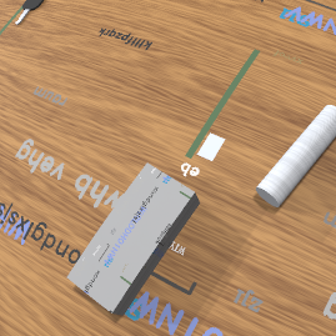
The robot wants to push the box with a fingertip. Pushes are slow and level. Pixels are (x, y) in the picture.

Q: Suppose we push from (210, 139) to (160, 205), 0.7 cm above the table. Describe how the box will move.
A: It slides along with almost no turn.
